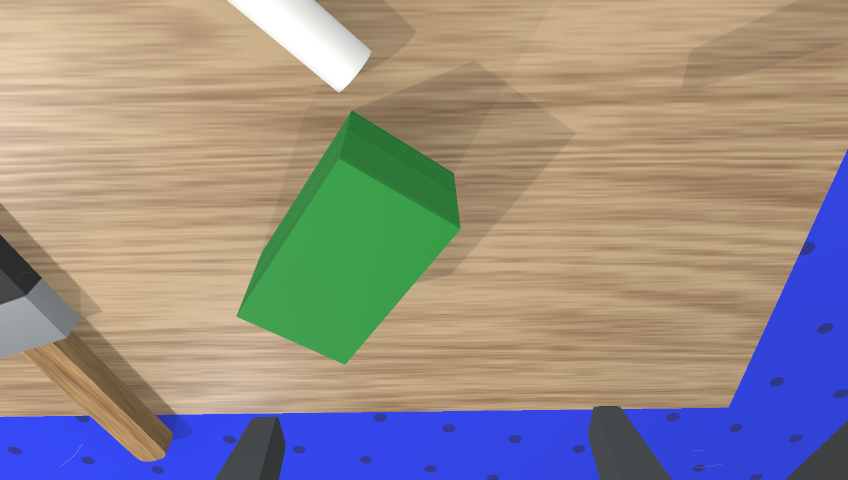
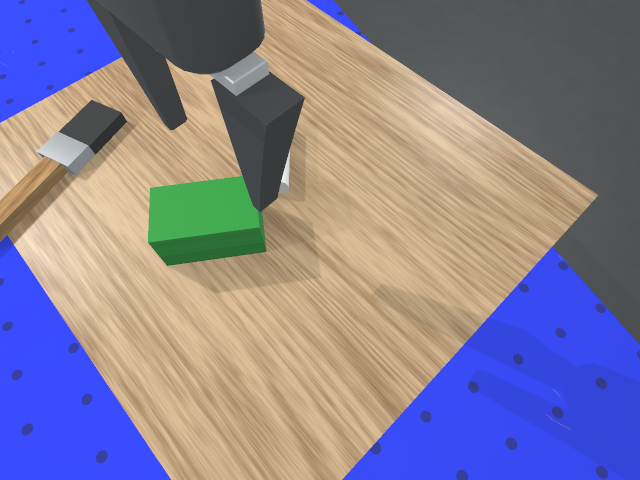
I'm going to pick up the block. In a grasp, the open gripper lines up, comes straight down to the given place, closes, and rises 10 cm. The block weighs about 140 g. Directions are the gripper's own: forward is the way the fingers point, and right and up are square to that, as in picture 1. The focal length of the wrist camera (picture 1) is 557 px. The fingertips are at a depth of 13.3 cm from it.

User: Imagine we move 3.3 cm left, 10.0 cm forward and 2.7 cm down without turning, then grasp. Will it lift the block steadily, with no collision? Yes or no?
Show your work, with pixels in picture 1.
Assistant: Open fingertips: (263, 270) and (441, 263)
Their height above the table: 1.4 cm
Way in: a finger hits the block at (244, 304).
Answer: No
